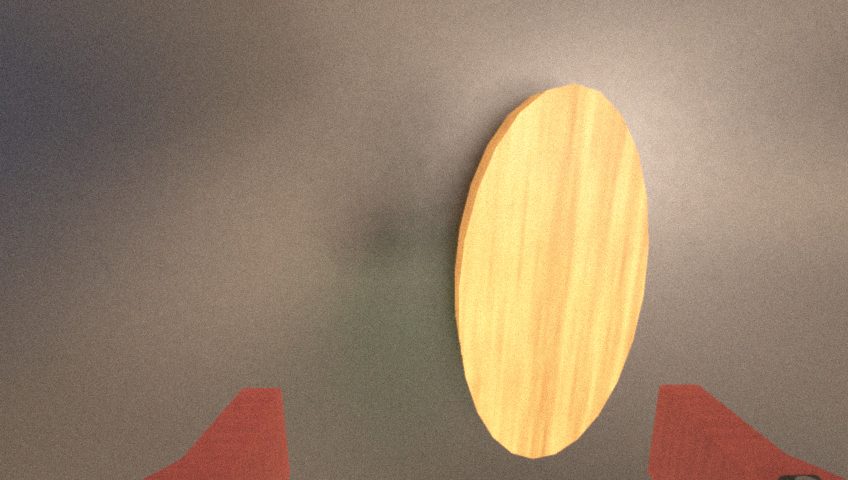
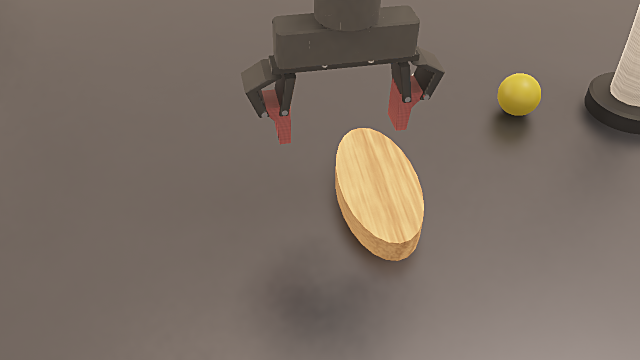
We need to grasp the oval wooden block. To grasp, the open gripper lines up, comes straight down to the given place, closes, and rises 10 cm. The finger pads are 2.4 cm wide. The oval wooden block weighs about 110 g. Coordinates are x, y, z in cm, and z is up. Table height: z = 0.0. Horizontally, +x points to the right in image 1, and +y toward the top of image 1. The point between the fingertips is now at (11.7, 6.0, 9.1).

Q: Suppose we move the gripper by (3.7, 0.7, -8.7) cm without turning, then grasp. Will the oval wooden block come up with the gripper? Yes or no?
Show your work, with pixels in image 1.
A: Open fingertips: (435, 278) and (633, 276)
Their height above the table: 0.4 cm
Way in: clear.
The fingers overlap it by 1.8 cm from their tips.
Width at the pads: 7.0 cm
Once gripped, the pads press on it head-on.
Weight: about 110 g
Center of mass: (543, 282), 0.0 cm horizontally from the middle of where it's gripped
The pads can hold that.
Answer: Yes

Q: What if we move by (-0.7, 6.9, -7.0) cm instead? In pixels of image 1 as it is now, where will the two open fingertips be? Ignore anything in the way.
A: (312, 128) and (551, 126)

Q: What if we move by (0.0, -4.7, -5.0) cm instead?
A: (338, 449) and (564, 447)

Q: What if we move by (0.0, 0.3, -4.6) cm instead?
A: (329, 329) and (580, 326)

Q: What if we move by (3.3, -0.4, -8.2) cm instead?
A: (427, 308) and (627, 306)

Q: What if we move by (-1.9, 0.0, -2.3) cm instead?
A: (244, 376) and (542, 374)

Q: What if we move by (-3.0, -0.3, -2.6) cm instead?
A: (210, 380) and (500, 377)
